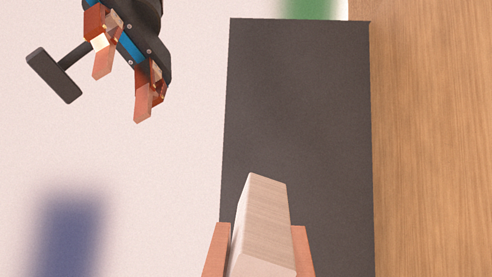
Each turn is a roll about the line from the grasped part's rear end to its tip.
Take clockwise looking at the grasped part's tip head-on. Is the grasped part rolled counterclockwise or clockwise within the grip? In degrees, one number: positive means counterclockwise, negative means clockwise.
17.4

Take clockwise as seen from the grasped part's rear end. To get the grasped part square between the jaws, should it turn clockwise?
no

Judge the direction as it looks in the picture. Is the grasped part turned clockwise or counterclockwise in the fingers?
clockwise
